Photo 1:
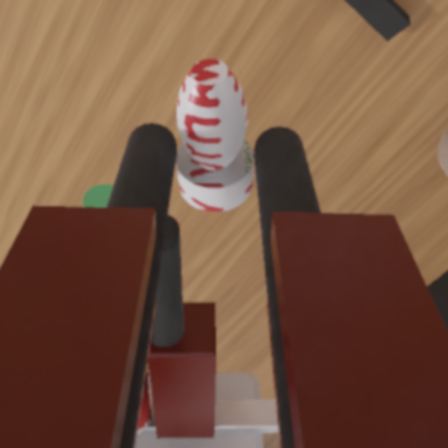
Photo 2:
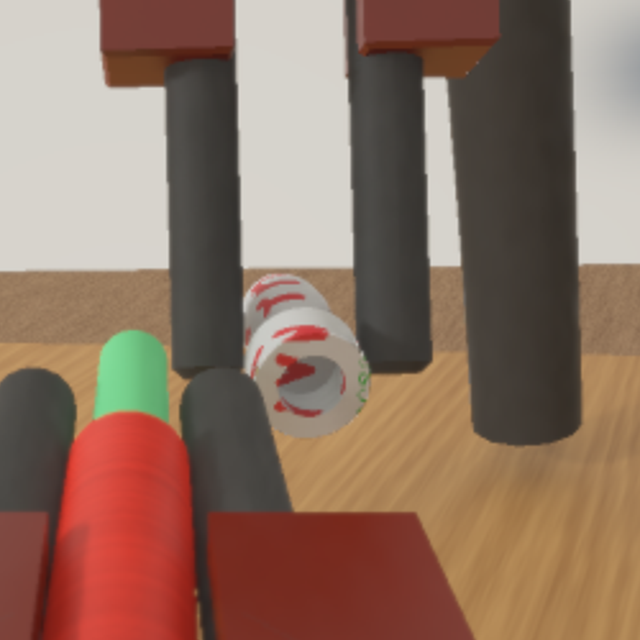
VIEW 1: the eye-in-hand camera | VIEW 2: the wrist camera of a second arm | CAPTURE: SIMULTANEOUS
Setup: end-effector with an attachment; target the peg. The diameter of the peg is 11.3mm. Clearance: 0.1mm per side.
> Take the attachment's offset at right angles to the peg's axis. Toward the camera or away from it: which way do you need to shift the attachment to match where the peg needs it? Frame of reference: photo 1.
Toward

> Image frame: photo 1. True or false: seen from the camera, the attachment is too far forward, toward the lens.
False

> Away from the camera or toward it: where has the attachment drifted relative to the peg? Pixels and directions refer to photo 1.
Away from it

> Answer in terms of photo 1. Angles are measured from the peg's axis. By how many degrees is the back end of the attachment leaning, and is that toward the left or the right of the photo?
4.3°, toward the left.

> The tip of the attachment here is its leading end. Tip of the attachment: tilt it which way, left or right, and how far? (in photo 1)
4.3° to the left

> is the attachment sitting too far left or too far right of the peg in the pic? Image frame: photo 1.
too far right

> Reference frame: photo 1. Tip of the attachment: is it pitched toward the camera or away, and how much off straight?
Away, 3.8°

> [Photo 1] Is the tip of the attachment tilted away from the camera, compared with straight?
Yes
